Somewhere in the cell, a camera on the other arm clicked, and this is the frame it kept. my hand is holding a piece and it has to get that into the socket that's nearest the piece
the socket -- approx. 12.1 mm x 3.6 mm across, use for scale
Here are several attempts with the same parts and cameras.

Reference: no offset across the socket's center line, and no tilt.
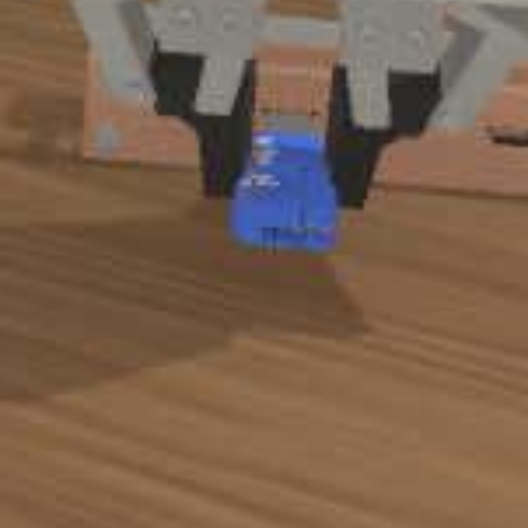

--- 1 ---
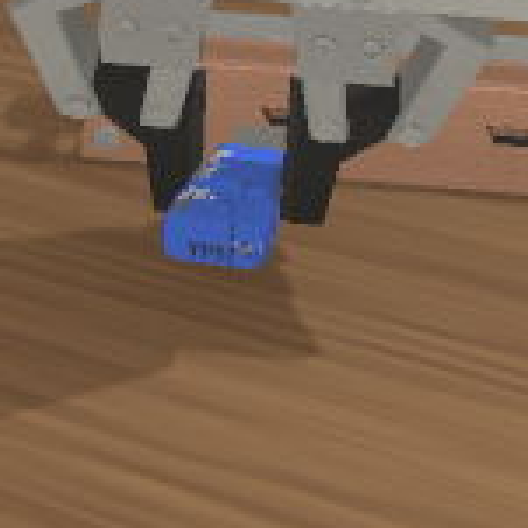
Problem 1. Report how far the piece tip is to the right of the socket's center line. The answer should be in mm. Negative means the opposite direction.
-5
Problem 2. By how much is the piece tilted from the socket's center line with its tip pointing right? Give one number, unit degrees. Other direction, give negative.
7
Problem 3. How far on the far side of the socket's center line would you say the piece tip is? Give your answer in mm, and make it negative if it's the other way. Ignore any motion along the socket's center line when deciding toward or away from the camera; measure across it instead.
0
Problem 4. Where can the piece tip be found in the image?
(264, 132)
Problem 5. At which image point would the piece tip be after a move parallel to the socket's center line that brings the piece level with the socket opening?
(266, 118)

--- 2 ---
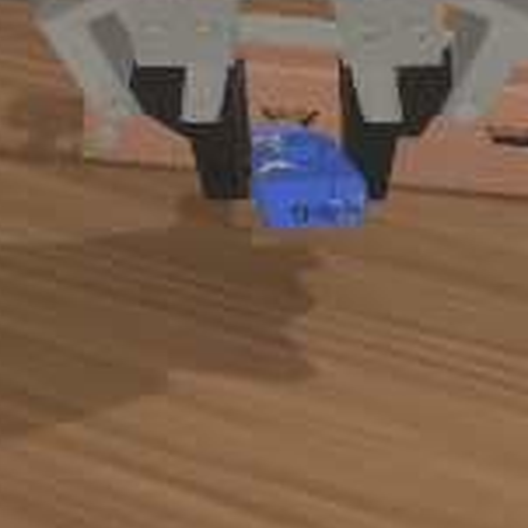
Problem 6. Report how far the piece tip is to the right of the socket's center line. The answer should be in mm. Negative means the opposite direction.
-4
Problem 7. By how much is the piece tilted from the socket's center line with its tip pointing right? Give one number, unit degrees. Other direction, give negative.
-9
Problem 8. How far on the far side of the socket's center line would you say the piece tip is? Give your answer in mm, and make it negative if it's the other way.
-1
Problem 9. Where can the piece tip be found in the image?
(271, 125)
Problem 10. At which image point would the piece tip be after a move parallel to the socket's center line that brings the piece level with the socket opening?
(273, 112)

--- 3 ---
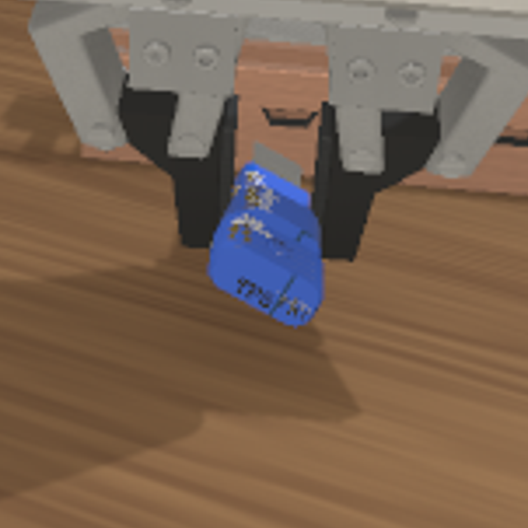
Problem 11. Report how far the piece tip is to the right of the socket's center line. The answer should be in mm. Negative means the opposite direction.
-3
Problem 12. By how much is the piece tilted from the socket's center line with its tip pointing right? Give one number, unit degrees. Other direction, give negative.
0
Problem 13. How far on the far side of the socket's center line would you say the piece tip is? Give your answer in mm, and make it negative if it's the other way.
0
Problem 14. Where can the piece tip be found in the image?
(274, 157)
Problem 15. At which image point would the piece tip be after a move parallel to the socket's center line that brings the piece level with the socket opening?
(277, 117)

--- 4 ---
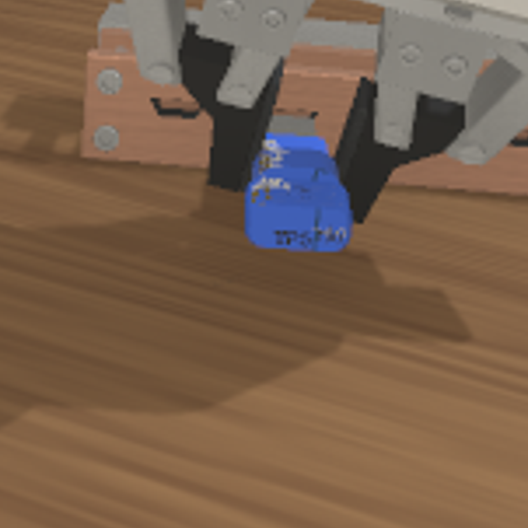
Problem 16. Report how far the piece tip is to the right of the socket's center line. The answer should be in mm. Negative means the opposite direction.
0
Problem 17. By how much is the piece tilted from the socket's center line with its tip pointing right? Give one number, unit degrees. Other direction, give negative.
-3
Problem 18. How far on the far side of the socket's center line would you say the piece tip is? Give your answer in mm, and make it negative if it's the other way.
0
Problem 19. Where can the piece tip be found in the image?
(288, 121)
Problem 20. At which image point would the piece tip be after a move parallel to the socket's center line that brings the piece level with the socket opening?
(288, 119)

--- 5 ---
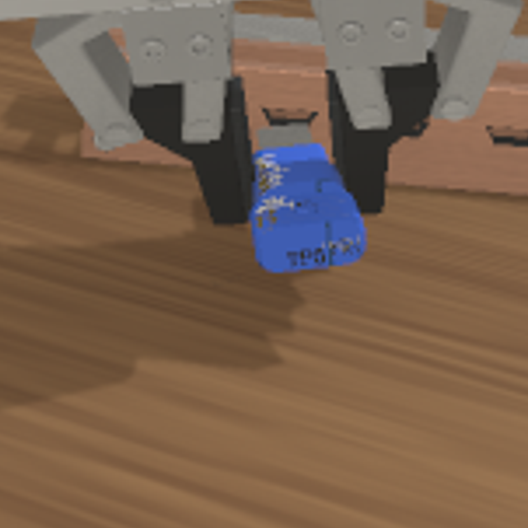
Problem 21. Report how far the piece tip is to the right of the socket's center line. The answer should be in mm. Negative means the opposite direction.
-1
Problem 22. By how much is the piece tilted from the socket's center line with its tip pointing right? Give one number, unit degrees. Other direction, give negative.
-6
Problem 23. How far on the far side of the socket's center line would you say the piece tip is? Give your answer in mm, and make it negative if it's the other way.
-1
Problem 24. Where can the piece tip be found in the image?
(281, 130)
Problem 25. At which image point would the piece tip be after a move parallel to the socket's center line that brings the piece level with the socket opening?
(282, 114)

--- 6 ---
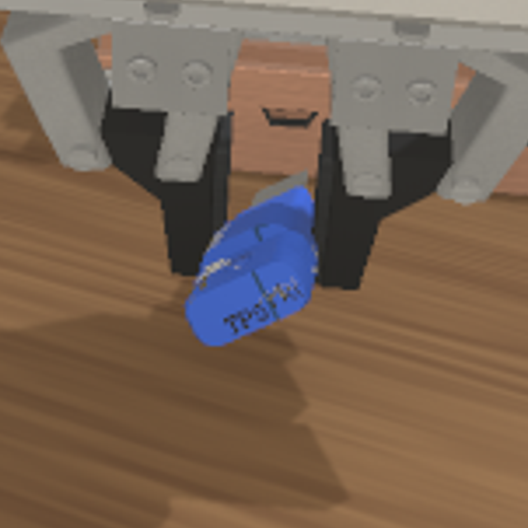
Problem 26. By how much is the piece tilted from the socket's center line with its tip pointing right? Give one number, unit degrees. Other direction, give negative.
5
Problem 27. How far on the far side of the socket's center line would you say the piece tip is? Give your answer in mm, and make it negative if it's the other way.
-2
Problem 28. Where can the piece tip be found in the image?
(285, 185)
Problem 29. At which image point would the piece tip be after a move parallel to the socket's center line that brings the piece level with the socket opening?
(289, 111)

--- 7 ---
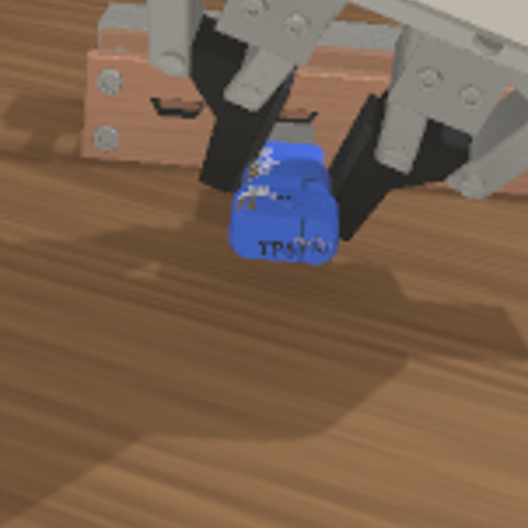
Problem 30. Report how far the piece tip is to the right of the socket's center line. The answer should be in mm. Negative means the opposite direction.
0
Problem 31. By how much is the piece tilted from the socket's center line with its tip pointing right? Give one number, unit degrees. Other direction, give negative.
0
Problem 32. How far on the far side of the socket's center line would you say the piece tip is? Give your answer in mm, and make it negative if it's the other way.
0
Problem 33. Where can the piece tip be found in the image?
(288, 127)
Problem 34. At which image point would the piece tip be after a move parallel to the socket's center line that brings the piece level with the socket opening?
(289, 117)
